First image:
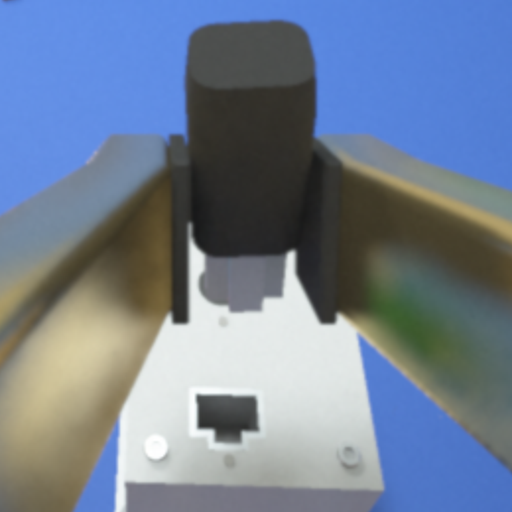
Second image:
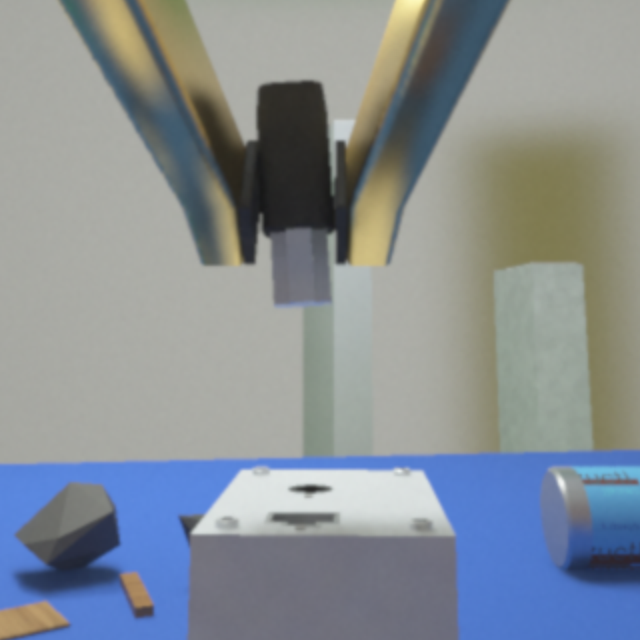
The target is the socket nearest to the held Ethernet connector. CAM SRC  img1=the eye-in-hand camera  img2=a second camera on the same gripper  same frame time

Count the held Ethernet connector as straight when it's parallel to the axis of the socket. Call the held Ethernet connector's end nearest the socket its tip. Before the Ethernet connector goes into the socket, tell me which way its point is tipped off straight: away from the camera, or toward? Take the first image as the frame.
Toward
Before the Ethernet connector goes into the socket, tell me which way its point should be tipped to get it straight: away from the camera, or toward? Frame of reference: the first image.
Away
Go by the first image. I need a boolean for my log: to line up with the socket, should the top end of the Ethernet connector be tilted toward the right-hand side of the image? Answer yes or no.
yes
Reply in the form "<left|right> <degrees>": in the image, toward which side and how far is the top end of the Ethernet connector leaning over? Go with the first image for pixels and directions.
left 5
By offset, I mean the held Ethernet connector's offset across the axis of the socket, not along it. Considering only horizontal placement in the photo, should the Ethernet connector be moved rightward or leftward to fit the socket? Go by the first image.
It should be moved rightward.
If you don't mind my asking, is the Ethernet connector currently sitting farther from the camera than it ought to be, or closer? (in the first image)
farther
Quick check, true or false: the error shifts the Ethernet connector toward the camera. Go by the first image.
False
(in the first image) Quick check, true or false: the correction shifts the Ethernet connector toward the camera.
True
